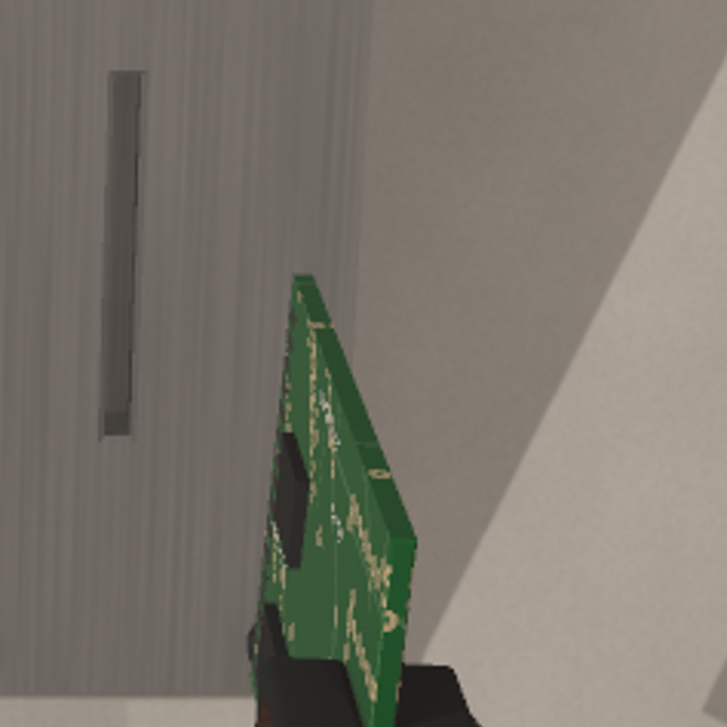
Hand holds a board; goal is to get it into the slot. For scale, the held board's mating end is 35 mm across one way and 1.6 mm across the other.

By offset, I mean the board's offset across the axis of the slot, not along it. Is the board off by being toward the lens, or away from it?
Away from the lens, 9.9 mm.

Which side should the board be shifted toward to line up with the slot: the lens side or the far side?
the lens side

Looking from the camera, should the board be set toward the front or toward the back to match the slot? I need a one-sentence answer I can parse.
It should be set toward the front.

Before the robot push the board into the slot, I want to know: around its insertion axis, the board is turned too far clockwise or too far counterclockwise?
Too far clockwise

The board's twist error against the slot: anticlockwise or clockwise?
The twist error is clockwise.

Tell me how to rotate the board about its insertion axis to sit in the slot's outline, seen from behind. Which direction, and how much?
Counterclockwise, 4 degrees

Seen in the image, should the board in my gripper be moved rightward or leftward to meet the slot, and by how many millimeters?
Leftward, 10.2 mm

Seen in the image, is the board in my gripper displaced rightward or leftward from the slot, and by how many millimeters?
Rightward, 10.2 mm

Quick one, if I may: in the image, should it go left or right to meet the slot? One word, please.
left

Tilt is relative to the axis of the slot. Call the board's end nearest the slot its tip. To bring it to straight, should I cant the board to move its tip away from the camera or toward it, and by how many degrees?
Tip toward the camera, 3°

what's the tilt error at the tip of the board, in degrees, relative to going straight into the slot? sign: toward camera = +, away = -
-3°
